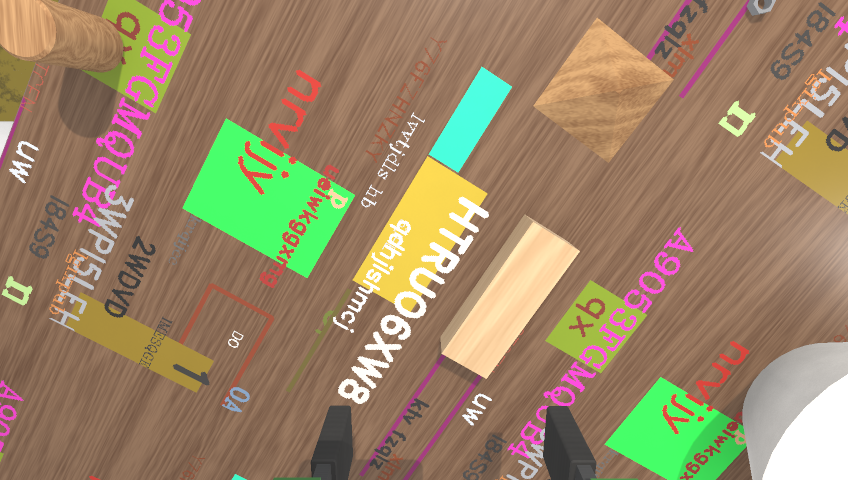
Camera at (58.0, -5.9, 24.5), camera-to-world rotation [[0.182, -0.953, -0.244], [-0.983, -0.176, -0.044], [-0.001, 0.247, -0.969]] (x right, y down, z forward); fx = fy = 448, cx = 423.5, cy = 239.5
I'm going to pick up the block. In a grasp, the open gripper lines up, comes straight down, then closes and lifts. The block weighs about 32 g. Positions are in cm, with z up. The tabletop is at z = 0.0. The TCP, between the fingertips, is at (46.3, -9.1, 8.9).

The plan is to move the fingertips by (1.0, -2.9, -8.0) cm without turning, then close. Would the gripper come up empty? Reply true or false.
false
